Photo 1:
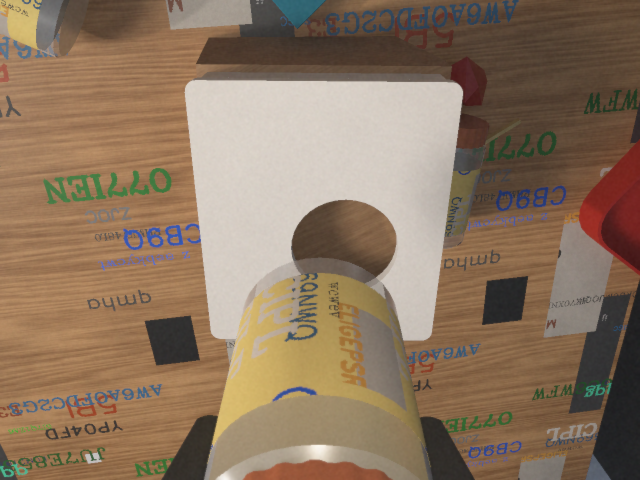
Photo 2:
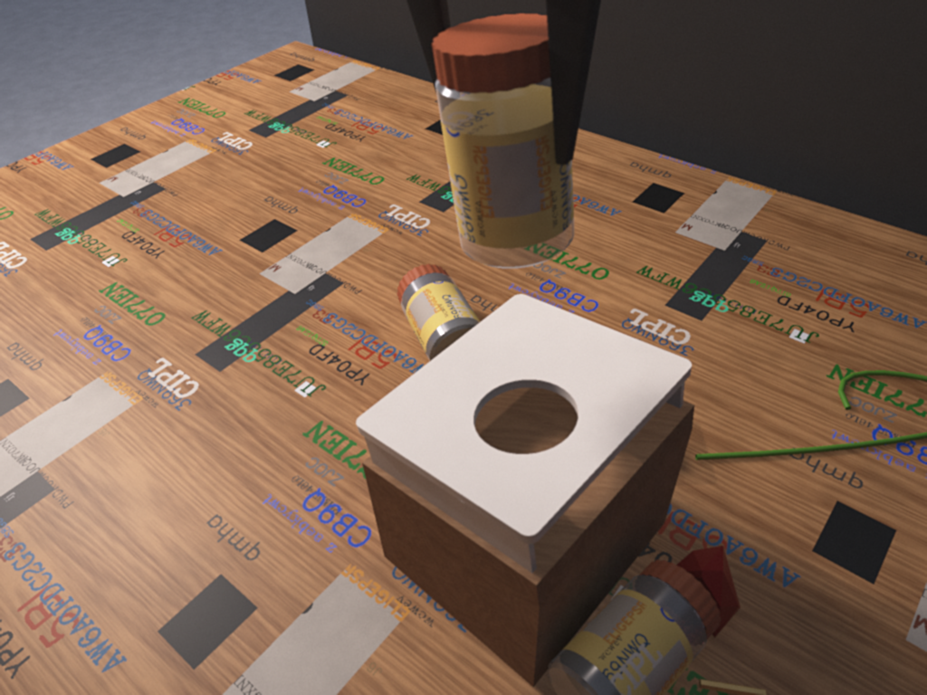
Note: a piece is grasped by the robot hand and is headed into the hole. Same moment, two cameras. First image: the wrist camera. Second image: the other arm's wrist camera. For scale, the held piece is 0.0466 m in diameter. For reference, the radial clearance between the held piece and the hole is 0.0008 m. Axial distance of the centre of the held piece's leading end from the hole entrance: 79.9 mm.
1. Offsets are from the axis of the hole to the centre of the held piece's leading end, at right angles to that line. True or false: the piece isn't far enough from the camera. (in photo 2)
False
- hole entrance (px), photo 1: (344, 248)
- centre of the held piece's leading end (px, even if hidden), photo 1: (319, 321)
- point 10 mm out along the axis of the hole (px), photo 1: (345, 259)
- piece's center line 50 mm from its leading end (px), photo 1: (318, 459)
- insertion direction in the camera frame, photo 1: [0.00, -0.46, 0.89]
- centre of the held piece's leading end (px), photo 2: (517, 239)
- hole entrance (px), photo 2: (525, 414)
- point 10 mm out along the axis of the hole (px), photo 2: (523, 399)
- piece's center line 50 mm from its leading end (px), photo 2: (505, 121)
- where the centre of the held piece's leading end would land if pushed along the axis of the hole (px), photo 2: (531, 383)
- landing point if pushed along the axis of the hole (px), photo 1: (320, 211)
